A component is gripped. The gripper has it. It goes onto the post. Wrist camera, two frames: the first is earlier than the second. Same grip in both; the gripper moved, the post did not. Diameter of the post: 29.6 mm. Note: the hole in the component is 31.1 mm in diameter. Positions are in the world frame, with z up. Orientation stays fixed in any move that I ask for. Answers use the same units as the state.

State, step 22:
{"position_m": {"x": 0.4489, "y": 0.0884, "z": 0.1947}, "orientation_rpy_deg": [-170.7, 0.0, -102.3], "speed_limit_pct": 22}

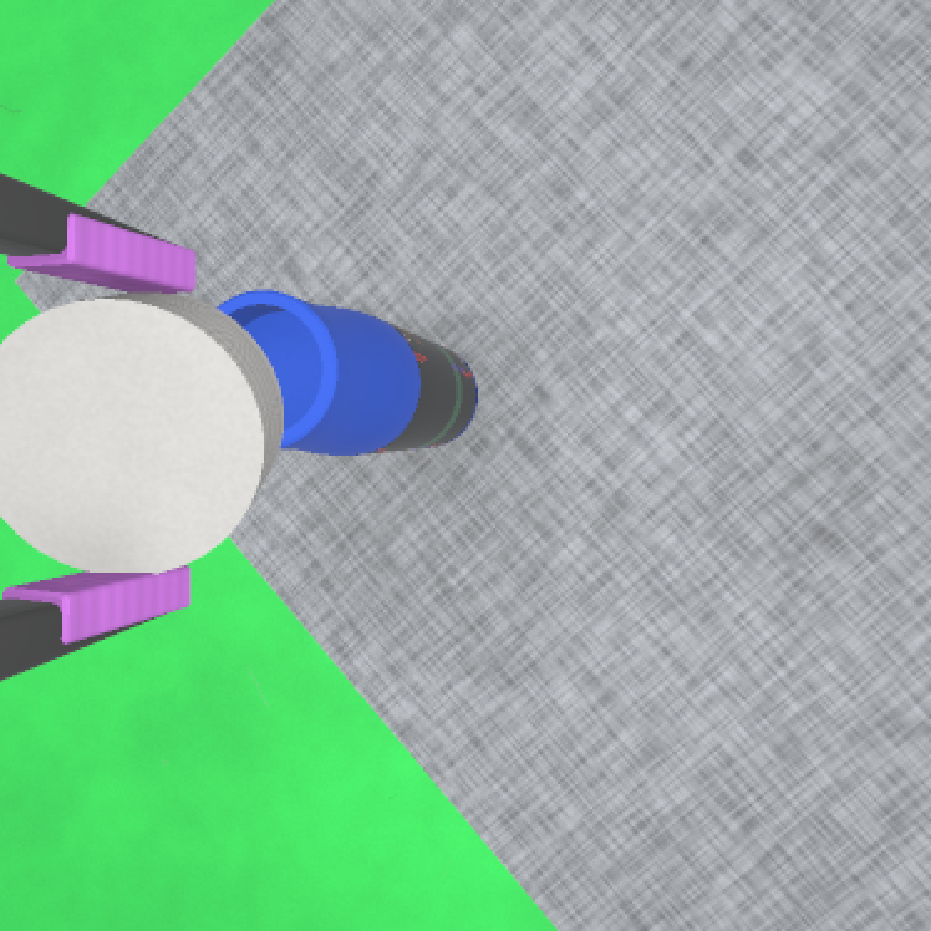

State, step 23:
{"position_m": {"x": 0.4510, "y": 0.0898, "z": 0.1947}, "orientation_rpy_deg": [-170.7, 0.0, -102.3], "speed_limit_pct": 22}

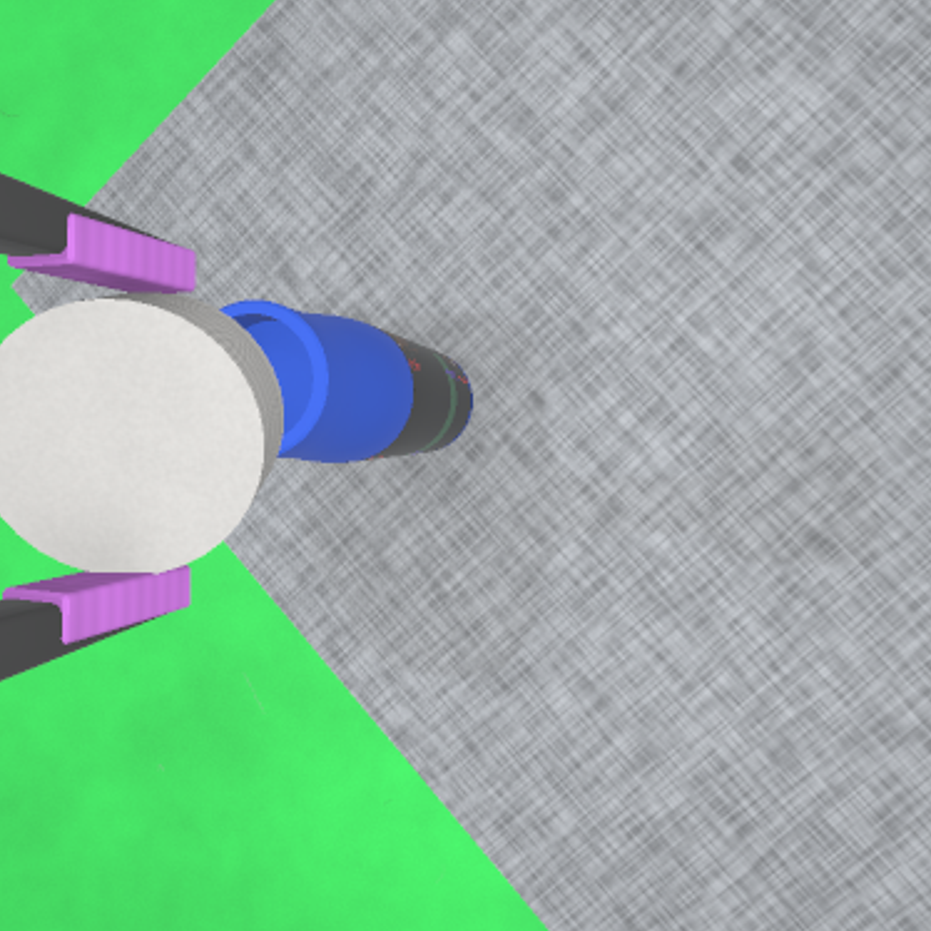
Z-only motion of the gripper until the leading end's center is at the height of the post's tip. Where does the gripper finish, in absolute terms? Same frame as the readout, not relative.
{"x": 0.4510, "y": 0.0898, "z": 0.1648}
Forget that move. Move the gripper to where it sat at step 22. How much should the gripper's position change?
{"x": -0.0021, "y": -0.0014, "z": 0.0000}
